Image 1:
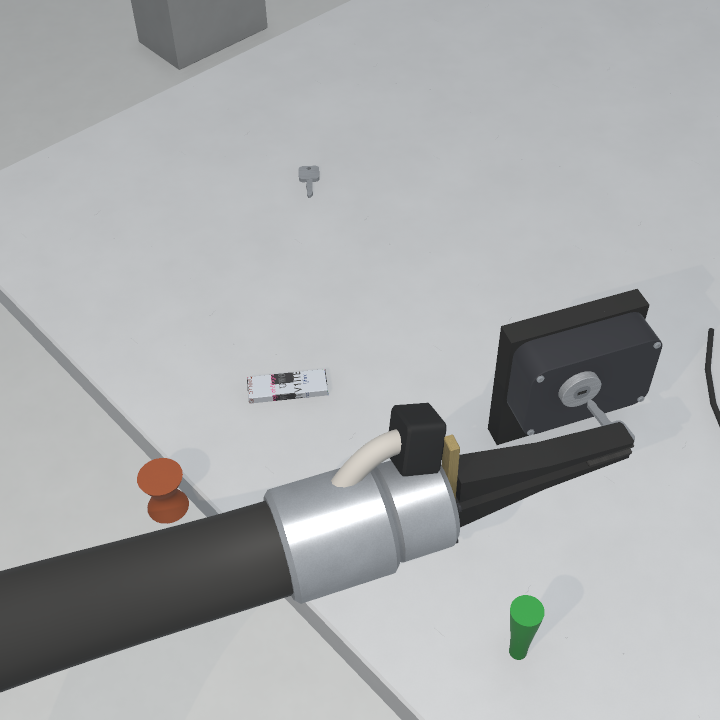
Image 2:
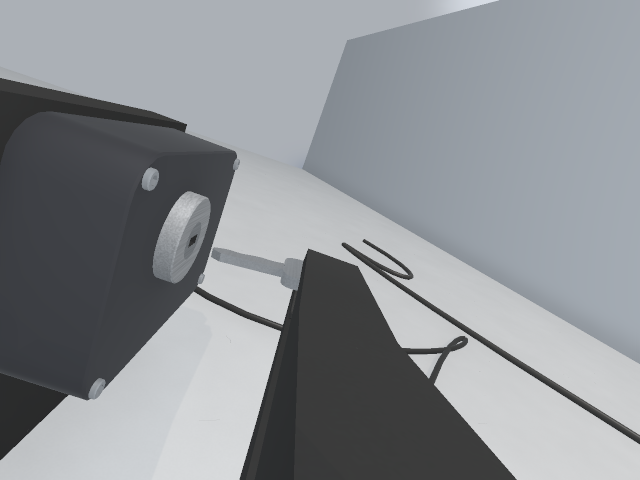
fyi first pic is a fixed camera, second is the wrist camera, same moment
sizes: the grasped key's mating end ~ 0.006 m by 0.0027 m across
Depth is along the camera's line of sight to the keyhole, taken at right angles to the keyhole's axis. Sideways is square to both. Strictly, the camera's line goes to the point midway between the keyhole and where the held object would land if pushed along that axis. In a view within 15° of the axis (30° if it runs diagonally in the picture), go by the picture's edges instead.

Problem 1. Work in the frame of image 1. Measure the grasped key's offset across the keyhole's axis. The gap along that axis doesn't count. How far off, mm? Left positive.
-1 mm
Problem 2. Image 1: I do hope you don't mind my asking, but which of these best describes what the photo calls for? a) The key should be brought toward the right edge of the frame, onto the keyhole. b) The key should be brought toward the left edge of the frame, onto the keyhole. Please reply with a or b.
b
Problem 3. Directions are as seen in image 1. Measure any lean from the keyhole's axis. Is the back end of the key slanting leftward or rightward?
It slants rightward.
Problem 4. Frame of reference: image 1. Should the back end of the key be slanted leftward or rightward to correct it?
It should be slanted leftward.
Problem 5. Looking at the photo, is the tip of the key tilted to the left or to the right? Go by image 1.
To the left.
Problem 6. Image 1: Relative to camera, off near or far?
Far
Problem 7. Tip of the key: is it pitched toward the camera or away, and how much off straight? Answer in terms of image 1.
Away, 2°
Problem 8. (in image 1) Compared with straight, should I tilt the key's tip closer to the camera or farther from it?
Closer to the camera.
